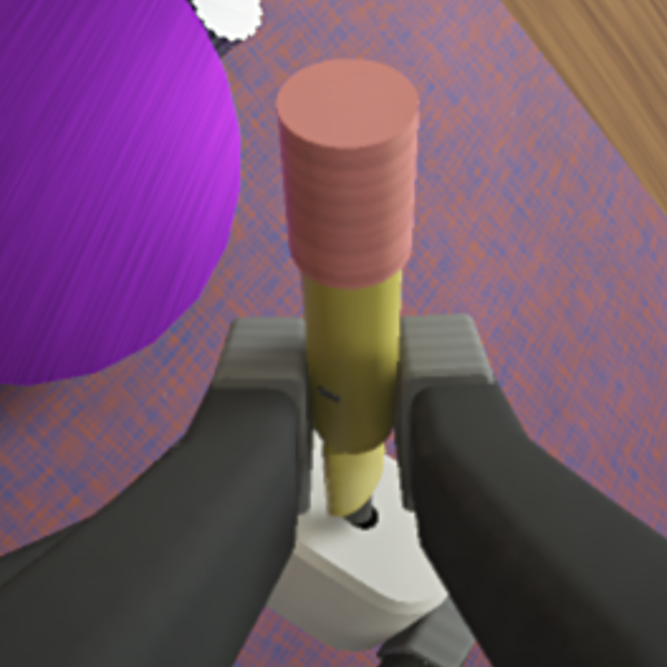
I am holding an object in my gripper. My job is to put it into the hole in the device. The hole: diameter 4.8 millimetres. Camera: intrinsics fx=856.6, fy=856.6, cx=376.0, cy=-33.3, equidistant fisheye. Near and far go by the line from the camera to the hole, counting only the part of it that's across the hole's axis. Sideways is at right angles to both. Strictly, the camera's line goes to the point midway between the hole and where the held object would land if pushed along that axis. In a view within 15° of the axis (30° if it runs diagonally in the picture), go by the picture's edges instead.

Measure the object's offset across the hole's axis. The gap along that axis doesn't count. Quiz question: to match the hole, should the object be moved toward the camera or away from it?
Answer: Away from it
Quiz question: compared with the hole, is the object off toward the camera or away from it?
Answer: Toward it
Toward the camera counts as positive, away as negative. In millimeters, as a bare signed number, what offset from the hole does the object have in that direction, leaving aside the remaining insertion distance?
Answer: 1
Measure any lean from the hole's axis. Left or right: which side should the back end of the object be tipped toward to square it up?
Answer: Right
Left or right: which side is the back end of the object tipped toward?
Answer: Left
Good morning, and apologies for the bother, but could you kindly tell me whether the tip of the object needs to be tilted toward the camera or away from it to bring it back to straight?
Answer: Toward
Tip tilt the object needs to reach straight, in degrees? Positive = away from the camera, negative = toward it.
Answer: -13°
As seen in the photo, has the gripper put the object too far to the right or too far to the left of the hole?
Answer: It has put it too far to the left.
